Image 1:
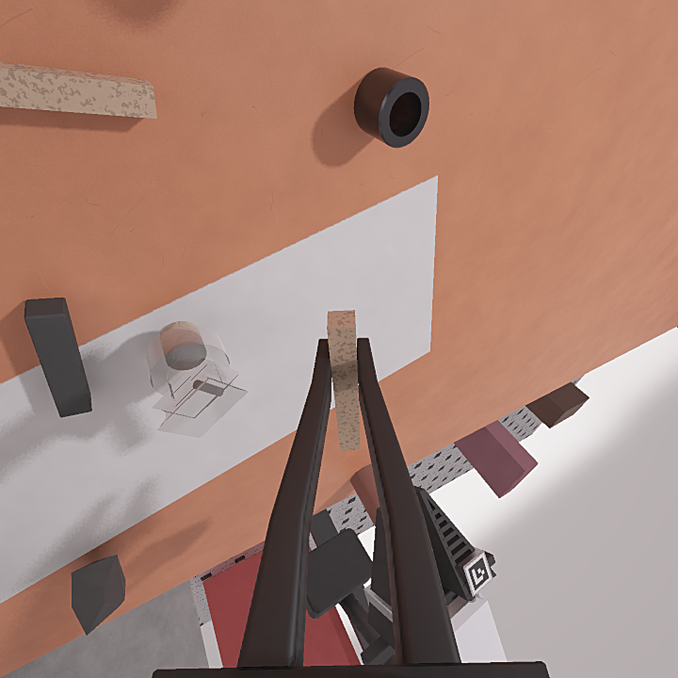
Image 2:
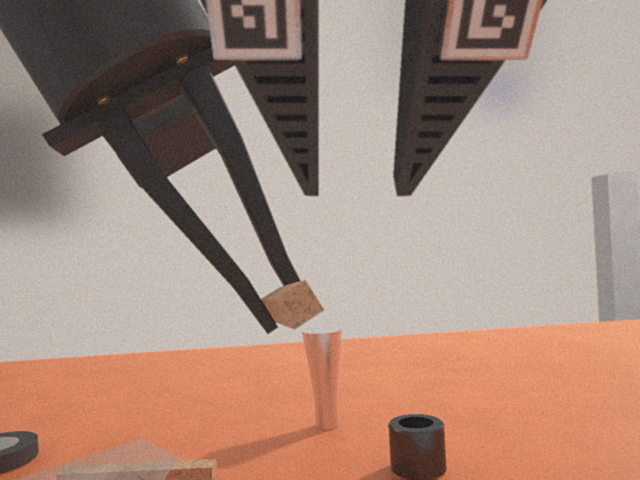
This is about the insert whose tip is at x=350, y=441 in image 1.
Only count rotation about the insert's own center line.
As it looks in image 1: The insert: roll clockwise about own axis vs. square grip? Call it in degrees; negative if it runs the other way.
0.0
